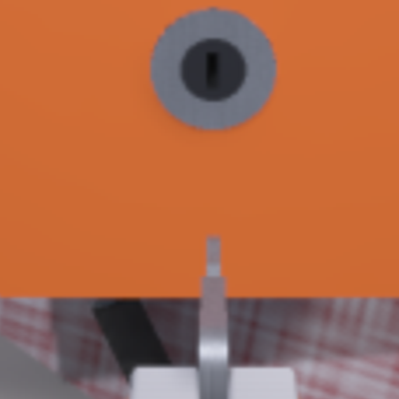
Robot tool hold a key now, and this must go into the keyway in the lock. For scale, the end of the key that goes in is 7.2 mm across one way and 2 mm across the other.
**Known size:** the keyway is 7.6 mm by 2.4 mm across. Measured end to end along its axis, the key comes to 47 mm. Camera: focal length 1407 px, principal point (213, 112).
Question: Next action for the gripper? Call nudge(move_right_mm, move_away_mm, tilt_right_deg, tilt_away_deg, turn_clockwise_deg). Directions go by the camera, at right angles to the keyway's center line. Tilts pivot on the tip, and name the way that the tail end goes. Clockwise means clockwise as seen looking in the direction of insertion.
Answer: nudge(0.0, 0.1, 0, 0, 0)
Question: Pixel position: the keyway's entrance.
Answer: (213, 70)
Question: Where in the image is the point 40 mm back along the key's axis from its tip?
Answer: (213, 387)
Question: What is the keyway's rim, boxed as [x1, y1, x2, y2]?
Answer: [207, 51, 219, 88]
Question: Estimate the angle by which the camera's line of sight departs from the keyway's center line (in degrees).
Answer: 17°
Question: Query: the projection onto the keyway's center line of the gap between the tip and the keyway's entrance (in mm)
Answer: 82.4 mm
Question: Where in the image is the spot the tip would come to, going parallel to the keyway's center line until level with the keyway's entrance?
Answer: (213, 69)
